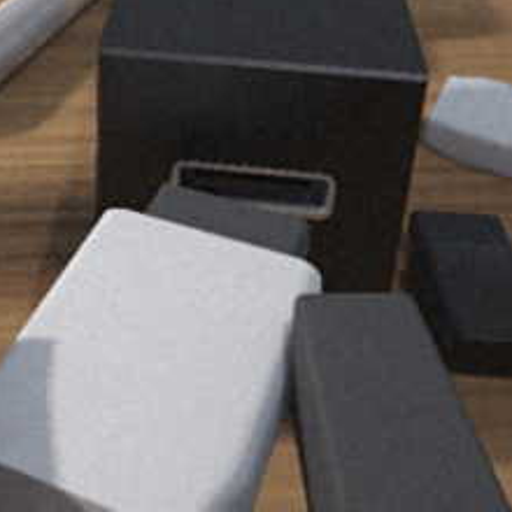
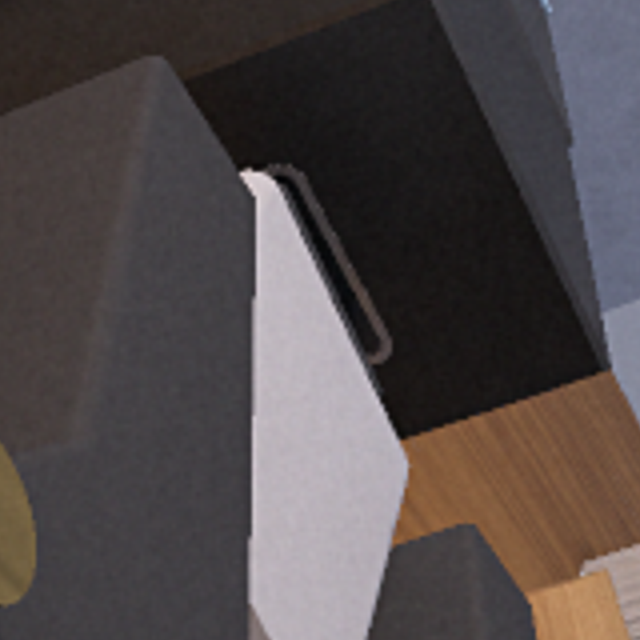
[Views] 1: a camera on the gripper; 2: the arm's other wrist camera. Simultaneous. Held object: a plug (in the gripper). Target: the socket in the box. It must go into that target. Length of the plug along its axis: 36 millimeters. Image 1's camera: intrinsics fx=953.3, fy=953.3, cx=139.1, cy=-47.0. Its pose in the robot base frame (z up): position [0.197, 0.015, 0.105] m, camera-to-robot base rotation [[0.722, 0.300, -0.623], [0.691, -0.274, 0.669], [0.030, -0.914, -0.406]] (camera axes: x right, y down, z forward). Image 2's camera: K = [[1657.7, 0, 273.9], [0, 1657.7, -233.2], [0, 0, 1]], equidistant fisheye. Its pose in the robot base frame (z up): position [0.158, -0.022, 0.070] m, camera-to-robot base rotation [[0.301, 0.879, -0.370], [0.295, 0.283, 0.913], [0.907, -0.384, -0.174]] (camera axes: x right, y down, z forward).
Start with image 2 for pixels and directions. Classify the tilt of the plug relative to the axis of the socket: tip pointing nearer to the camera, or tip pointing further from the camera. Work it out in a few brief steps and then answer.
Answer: Tip at (305, 300)
10 mm back along its center line: (276, 360)
If it were straight, that would be at (299, 400)
The difference has a component of 33.1 px nearer to the camera
At about 13.2 px/mm, that's 33.1 / 13.2 = 2.5 mm
Its tail end leans asin(2.5 / 10) = 14° that way, so its tip points further from the camera
Answer: further
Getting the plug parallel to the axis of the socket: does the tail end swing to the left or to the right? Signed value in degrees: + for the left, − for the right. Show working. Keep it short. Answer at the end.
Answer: Tip at (305, 300)
10 mm back along its center line: (276, 360)
If it were straight, that would be at (299, 400)
The difference has a component of 24.9 px to the left
At about 17.38 px/mm, that's 24.9 / 17.38 = 1.4 mm
Its tail end leans asin(1.4 / 10) = 8° that way, so its tip points to the right
Answer: -8
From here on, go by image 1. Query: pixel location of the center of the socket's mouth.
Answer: (252, 190)
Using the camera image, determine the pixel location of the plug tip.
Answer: (234, 216)
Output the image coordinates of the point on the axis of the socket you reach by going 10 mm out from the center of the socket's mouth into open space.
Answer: (251, 253)
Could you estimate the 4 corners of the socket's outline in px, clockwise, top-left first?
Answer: (178, 165), (330, 180), (325, 215), (176, 200)
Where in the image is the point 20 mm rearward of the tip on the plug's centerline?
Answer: (160, 358)
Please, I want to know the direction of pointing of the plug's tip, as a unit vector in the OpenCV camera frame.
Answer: [0.40, -0.37, 0.84]
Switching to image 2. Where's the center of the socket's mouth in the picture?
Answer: (307, 275)
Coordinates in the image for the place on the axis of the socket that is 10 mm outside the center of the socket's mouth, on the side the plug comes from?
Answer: (301, 367)
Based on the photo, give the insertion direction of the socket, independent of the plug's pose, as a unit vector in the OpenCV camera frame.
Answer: [0.05, -0.30, 0.95]
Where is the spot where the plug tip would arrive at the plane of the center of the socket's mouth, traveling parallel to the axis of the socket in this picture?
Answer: (308, 250)
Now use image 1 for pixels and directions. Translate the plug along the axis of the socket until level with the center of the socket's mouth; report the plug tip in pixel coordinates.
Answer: (235, 182)
